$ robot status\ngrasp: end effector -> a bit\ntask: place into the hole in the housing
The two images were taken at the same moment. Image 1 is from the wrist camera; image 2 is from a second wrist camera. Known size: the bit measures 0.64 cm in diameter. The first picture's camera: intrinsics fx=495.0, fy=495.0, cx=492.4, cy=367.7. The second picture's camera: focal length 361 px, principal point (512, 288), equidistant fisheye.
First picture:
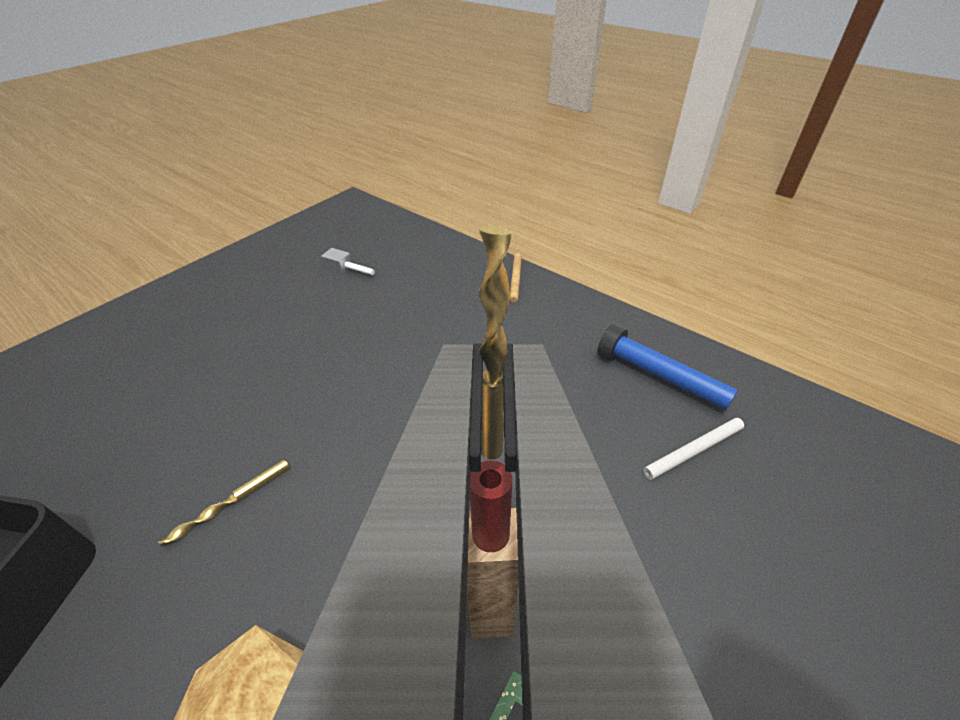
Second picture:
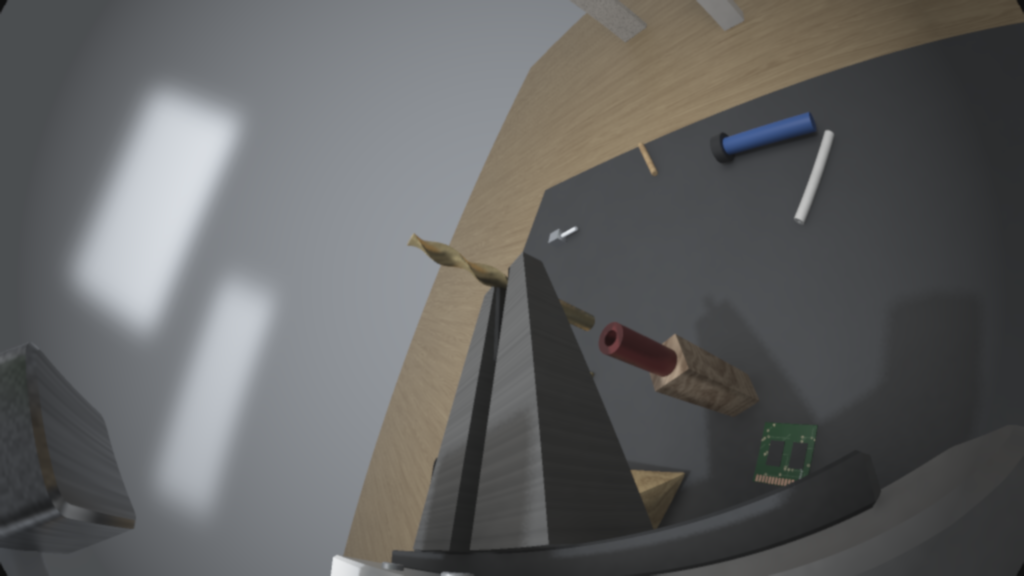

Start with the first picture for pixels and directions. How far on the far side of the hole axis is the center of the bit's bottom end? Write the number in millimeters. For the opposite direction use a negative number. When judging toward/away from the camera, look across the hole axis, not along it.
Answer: 2.5
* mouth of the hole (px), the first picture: (490, 478)
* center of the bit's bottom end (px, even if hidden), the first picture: (491, 451)
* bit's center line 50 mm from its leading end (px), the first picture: (493, 316)
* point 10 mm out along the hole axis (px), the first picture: (490, 459)
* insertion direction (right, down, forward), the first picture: [0.00, 0.70, 0.72]
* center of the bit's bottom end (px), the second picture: (590, 323)
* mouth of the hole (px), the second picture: (610, 338)
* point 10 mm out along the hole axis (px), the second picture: (591, 329)
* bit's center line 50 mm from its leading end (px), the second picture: (470, 267)
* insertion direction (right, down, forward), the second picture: [0.84, 0.38, 0.39]
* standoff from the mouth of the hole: 10.5 mm
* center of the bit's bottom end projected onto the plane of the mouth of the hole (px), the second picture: (609, 332)
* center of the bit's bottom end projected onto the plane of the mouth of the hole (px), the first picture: (491, 471)
